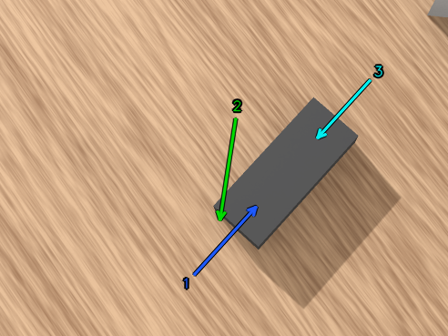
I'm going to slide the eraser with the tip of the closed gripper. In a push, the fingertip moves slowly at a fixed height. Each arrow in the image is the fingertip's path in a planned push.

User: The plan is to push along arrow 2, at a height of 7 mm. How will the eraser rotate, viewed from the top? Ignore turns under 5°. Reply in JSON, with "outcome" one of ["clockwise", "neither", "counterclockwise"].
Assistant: {"outcome": "counterclockwise"}
